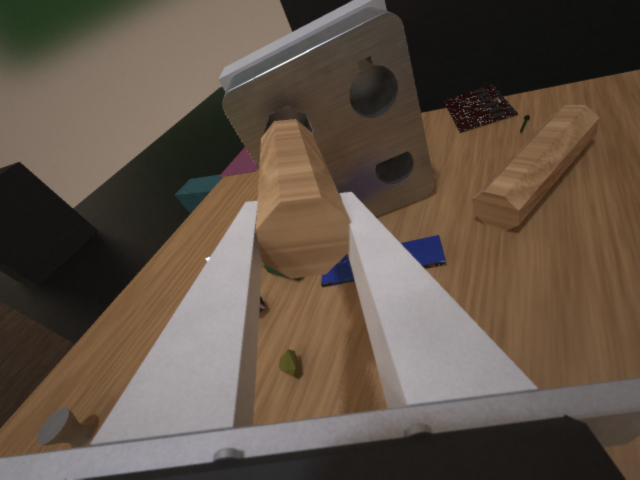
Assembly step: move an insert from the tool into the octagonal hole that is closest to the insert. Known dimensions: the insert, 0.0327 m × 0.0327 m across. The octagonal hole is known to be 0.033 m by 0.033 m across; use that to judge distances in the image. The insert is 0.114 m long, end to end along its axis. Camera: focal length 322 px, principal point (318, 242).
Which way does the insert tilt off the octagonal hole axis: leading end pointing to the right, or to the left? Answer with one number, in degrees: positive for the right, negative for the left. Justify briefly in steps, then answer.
Leading end at (288, 146)
50 mm back along its center line: (293, 174)
If it were straight, that would be at (291, 184)
The difference has a component of 2.4 px to the right
At about 1.91 px/mm, that's 2.4 / 1.91 = 1.3 mm
Its rear end leans asin(1.3 / 50) = 1° that way, so its leading end points to the left
Final answer: -1

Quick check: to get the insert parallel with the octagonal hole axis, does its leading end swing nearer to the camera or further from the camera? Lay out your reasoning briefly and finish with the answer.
If it were straight, the insert would be seen about 23° from end-on
It's seen about 17° from end-on
Its rear end leans 23 - 17 = 6° nearer to the camera, so its leading end points further from the camera
Final answer: nearer

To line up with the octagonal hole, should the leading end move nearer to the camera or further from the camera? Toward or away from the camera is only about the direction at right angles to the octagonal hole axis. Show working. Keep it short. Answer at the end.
Leading end at (288, 146), octagonal hole at (288, 132)
Gap along the axis ≈ 34.9 mm
Pushed straight in, it lands at (286, 127)
Its miss has a component of 5.4 px nearer to the camera
Scale that way ≈ 1.35 px/mm
Offset = 5.4 / 1.35 = 4.0 mm
Final answer: further

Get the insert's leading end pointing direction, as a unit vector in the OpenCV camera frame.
[-0.13, -0.54, 0.83]

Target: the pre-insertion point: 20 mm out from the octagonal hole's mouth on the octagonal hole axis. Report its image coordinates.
(289, 143)

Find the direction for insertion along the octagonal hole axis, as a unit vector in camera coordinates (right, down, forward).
[-0.11, -0.63, 0.77]

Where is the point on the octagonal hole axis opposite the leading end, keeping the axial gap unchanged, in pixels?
(290, 152)
